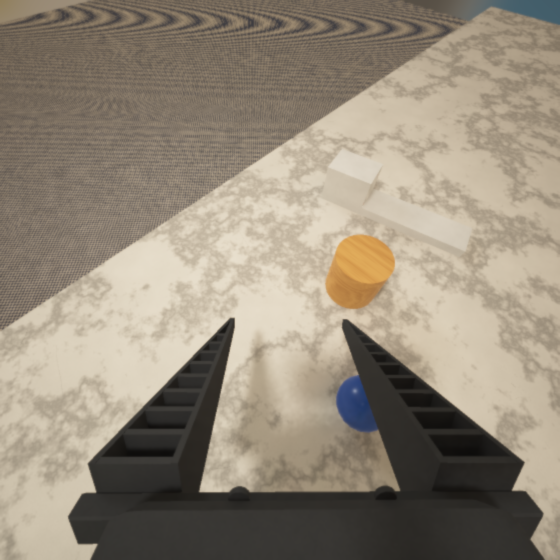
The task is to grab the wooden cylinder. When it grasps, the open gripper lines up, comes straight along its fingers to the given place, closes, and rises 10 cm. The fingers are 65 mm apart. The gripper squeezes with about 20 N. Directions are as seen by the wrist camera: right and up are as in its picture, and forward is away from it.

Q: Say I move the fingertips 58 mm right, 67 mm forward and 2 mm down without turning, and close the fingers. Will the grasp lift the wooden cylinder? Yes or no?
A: No

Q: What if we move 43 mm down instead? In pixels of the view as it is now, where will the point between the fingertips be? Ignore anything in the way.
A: [288, 393]

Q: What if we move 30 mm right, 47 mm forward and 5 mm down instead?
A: [325, 319]

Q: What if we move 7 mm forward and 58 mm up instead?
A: [288, 229]

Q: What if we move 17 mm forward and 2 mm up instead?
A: [288, 315]

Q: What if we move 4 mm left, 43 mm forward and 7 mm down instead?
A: [281, 322]

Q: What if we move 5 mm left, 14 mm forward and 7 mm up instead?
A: [280, 308]

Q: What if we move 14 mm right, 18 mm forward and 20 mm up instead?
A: [308, 289]

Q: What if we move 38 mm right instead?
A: [352, 322]
